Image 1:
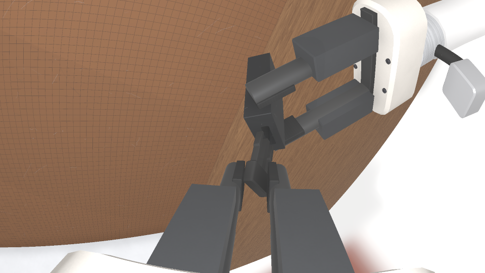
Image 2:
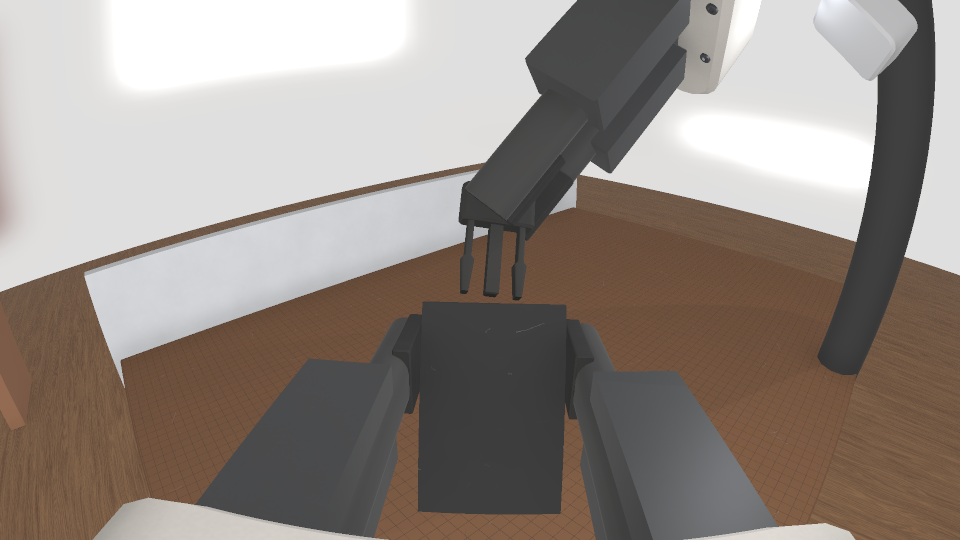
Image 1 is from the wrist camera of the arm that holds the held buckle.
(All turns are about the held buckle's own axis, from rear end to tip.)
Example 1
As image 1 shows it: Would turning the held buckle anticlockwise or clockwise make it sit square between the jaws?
clockwise
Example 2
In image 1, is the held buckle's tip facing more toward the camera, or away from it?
away
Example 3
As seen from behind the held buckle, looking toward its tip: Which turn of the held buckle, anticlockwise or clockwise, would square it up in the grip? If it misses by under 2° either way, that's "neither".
clockwise
